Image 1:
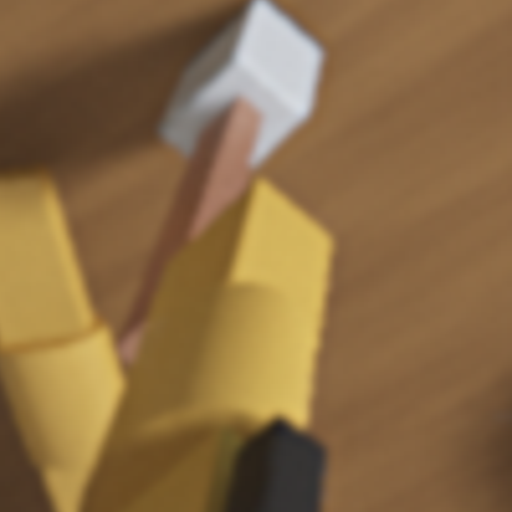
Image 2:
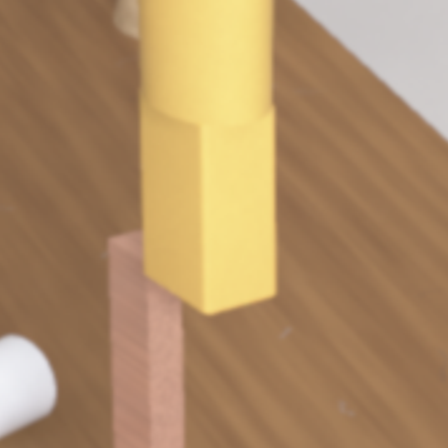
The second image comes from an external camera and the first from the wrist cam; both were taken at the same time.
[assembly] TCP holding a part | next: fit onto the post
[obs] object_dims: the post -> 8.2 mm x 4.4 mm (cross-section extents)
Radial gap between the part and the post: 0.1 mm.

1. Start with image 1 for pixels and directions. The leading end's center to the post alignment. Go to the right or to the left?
left

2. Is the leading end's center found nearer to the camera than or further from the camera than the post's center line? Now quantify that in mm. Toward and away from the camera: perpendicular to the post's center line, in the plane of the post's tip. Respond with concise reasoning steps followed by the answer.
Image 1: leading end at (248, 252), post at (159, 339)
Image 2: leading end at (209, 285), post at (144, 246)
Let g be the gap along the axis, d the offset away from image 1's camera, and s the offset to the right in image 1
s ≈ 5.6 mm
In image 1 it looks -10.5 mm out along the axis: 0.48 g + 0.88 d - 0.03 s = -10.5
In image 2 it looks -4.5 mm out along the axis: 0.91 g + 0.22 d - 0.36 s = -4.5
Solving: g = 0.1 mm, d = -11.8 mm
Answer: nearer, 11.8 mm
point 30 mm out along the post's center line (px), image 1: (105, 501)
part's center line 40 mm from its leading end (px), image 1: (193, 471)
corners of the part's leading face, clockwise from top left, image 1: (164, 264), (257, 174), (333, 239), (239, 327)
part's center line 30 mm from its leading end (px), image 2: (205, 37)
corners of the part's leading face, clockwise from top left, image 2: (141, 274), (212, 255), (278, 296), (206, 317)
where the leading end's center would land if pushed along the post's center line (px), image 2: (209, 286)
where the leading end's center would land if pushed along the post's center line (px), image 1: (248, 252)
